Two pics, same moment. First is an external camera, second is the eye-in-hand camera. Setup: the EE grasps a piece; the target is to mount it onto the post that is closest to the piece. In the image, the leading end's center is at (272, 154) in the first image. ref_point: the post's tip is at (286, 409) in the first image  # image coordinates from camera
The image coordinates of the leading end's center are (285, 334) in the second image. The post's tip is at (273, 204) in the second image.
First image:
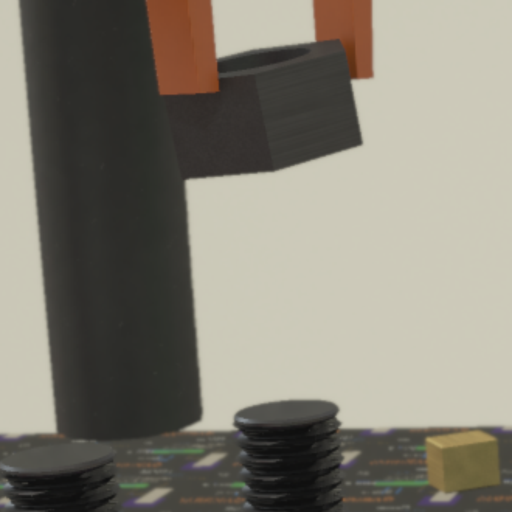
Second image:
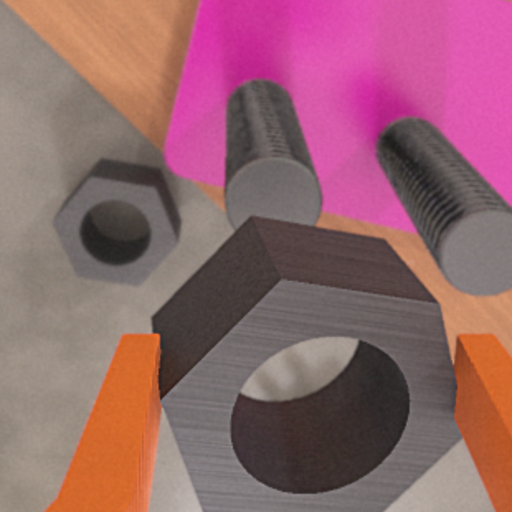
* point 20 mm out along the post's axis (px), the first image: (277, 300)
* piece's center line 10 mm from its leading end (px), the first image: (261, 99)
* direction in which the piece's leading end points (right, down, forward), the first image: [0.17, 0.96, 0.23]
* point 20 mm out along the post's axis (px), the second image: (280, 249)
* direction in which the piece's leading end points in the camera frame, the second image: [-0.17, -0.29, 0.94]
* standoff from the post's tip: 46.5 mm
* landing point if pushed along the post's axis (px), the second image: (268, 201)
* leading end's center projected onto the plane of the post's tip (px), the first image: (291, 408)

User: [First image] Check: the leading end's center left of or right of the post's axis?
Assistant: right

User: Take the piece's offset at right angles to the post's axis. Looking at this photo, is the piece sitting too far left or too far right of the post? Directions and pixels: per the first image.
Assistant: It's sitting too far right.

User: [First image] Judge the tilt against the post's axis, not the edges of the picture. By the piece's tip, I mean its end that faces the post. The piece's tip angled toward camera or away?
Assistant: away

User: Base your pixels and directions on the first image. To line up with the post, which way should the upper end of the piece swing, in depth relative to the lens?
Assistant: Away from the lens
